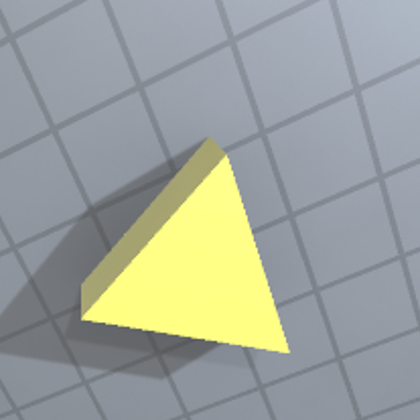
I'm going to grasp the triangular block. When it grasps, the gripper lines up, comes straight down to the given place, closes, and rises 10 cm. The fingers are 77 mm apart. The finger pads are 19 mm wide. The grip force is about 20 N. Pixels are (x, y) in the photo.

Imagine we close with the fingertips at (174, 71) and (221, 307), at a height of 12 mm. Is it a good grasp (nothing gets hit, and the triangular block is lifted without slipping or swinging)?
No
